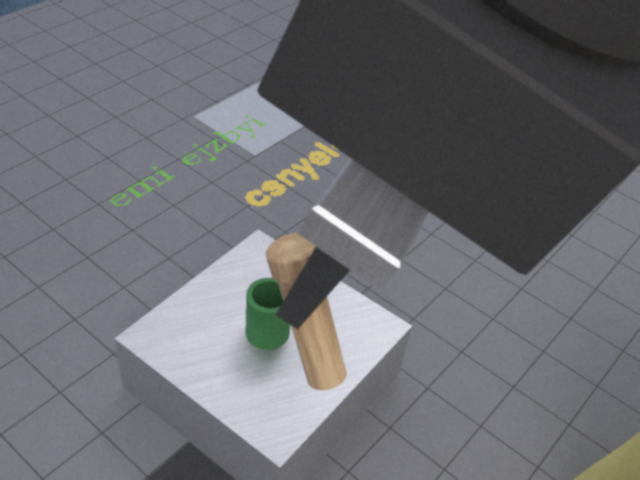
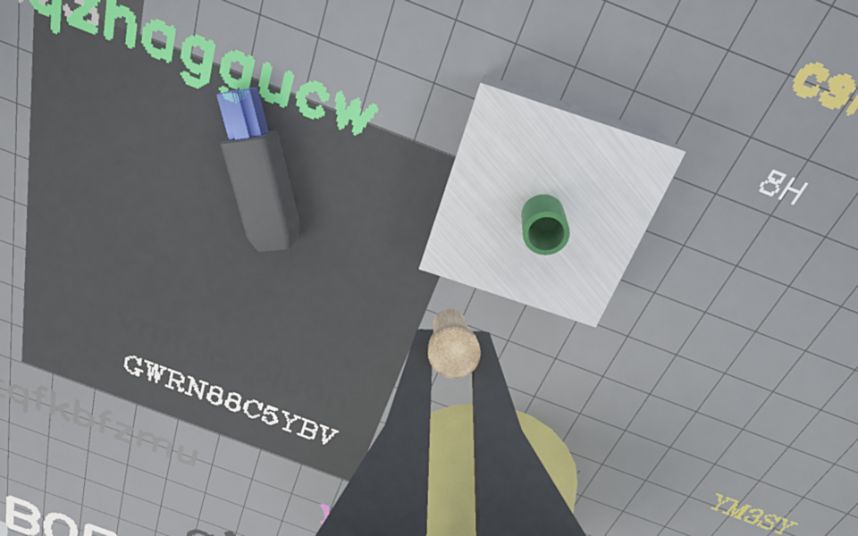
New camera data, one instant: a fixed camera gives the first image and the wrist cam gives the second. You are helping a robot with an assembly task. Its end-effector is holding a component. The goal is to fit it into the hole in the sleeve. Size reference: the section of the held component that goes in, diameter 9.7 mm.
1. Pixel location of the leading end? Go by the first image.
(326, 376)
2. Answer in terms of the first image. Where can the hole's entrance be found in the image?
(269, 294)
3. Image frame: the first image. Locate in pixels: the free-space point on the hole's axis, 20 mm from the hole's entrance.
(272, 243)
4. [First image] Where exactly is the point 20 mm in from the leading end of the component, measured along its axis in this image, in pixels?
(308, 309)
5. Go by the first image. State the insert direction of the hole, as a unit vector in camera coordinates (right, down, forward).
[-0.09, 0.71, 0.70]
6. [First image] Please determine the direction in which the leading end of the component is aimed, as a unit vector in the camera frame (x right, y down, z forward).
[0.21, 0.84, 0.50]
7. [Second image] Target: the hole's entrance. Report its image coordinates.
(546, 233)
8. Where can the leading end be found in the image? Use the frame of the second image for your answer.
(449, 325)
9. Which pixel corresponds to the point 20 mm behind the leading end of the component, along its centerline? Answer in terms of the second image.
(451, 338)
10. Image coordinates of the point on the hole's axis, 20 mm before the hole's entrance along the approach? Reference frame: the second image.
(551, 262)
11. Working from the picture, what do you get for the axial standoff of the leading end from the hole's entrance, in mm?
9.6
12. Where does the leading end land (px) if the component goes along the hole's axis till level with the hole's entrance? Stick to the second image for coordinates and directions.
(452, 309)
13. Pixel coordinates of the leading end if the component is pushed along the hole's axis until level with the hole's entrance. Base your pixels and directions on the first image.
(323, 399)
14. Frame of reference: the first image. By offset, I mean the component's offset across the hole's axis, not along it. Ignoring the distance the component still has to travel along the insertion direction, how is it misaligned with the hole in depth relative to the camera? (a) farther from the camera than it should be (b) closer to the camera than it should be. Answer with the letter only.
b
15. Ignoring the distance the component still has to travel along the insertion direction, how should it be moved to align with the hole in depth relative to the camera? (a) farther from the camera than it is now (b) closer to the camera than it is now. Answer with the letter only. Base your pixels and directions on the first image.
a
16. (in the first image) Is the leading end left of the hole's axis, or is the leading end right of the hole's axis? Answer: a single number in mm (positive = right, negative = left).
16.7
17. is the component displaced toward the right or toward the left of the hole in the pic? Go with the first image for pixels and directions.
toward the right
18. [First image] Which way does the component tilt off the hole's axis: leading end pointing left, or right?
Right
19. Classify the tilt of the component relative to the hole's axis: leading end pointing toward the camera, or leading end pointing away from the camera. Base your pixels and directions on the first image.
Toward
